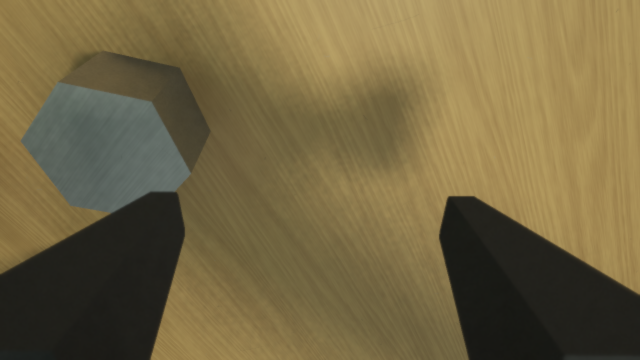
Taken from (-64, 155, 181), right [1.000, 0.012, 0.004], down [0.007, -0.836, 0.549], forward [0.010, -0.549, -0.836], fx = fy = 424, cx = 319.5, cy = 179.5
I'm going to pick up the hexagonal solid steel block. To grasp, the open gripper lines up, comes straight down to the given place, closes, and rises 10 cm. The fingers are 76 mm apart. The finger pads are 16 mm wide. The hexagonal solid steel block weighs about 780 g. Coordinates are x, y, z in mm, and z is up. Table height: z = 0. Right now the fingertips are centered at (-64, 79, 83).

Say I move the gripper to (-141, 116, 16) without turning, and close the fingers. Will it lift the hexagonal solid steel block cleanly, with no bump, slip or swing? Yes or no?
No

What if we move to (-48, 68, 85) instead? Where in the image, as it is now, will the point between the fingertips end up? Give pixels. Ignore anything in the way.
(365, 246)

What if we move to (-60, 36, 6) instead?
(323, 186)

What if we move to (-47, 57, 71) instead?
(362, 243)

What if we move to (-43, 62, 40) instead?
(366, 181)

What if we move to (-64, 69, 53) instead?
(313, 183)

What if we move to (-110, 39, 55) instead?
(198, 249)
